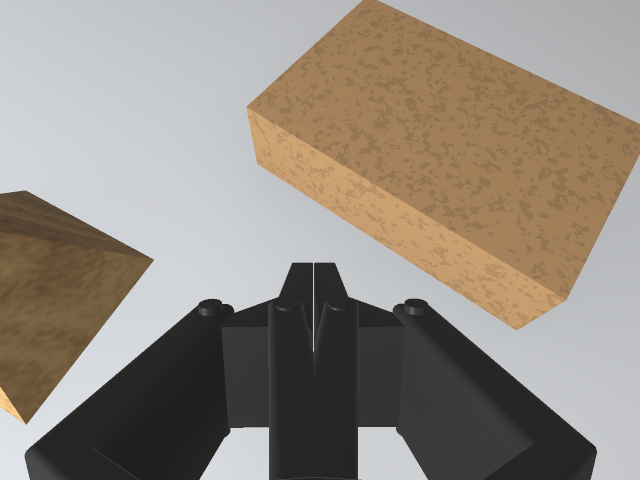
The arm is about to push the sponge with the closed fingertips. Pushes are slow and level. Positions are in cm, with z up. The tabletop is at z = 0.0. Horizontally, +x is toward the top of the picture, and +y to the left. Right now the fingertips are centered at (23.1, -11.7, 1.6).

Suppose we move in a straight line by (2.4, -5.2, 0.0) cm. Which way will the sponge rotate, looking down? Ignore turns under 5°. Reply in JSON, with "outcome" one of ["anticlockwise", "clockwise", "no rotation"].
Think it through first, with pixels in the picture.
The push goes from (313, 301) to (486, 227).
In the picture, it goes mostly right.
The center of mass is at (435, 148).
The push's line passes below the center of mass.
Pushing right, below the center of mass, turns it counterclockwise.
Answer: {"outcome": "anticlockwise"}

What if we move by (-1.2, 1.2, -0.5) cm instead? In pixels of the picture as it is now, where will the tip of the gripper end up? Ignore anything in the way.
(269, 347)

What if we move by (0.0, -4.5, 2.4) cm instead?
(510, 268)

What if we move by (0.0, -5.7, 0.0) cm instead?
(516, 302)

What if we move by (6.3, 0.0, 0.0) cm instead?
(314, 125)

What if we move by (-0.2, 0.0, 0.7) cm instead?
(311, 298)
